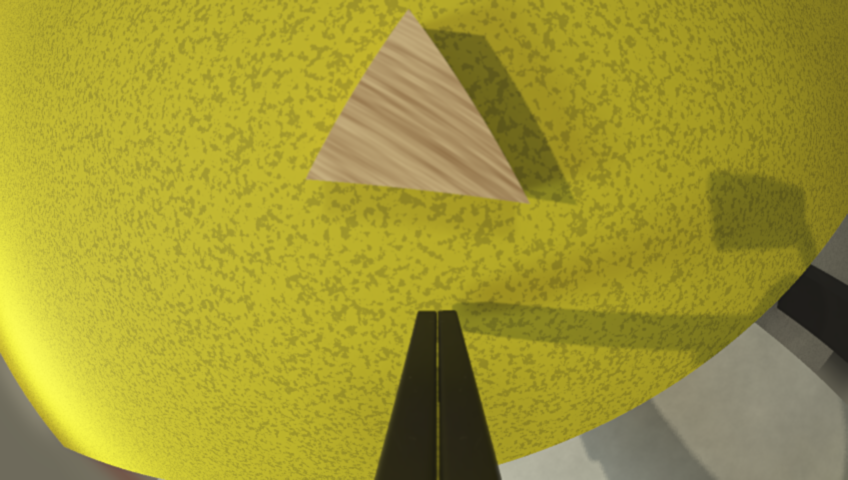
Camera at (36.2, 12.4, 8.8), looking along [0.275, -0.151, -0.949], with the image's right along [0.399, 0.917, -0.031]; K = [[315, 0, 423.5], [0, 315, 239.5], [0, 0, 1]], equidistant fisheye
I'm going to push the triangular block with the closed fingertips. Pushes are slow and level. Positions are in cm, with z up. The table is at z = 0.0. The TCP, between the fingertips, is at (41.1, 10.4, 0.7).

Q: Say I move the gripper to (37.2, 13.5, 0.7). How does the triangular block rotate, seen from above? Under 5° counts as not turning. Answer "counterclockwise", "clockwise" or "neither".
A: counterclockwise

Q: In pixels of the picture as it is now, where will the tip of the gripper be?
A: (487, 159)

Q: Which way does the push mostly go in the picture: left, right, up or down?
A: up

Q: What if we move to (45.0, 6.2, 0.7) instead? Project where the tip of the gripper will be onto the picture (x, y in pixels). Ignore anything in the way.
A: (376, 424)

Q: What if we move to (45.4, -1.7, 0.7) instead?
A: (253, 443)
